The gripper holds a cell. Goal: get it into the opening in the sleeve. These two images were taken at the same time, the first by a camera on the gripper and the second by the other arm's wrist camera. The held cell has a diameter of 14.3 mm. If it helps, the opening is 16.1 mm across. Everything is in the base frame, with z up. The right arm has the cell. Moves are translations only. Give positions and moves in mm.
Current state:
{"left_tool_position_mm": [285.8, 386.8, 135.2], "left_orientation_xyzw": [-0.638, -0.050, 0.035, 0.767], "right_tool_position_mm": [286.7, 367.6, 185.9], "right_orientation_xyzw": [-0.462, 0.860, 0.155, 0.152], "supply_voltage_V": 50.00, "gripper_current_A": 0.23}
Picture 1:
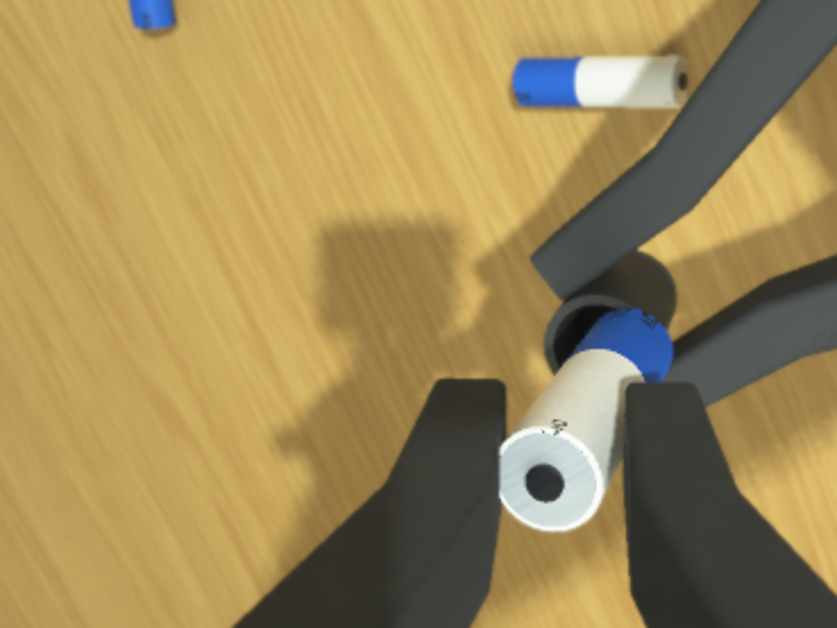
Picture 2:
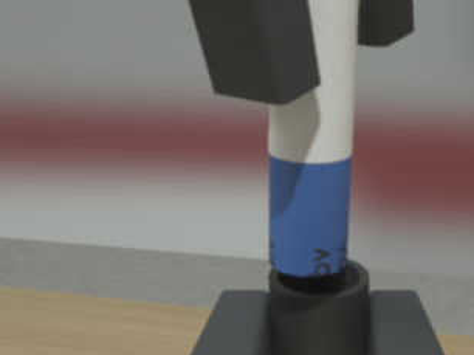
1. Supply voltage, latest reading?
50.00 V

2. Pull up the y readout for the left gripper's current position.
386.8 mm

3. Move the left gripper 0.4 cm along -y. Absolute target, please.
[285.8, 382.8, 135.2]
